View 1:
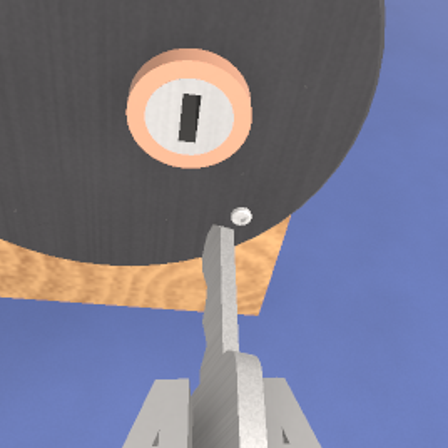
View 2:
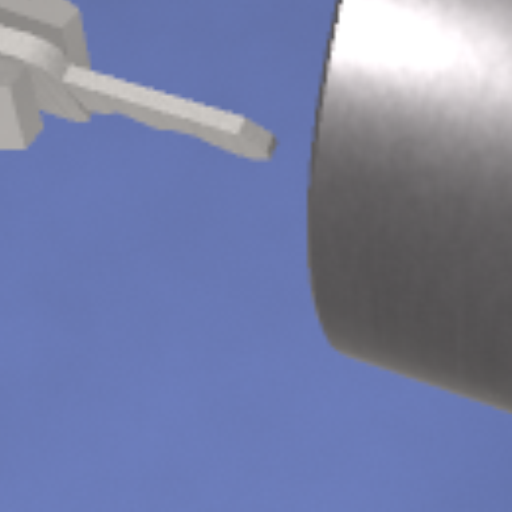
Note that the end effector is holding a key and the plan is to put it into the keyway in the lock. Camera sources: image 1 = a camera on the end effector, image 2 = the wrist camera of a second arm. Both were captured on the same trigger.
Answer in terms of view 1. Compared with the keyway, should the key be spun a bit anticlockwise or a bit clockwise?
anticlockwise

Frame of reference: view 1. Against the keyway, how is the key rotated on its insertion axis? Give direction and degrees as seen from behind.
Clockwise 15°

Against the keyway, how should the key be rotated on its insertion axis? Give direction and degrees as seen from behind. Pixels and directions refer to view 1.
Anticlockwise 15°

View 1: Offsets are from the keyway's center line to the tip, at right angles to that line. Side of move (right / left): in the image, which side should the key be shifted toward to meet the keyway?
Left

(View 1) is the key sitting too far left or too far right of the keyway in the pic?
too far right

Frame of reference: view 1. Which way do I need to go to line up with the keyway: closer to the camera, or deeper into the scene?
Closer to the camera.

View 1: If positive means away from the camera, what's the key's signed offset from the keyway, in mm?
+12 mm
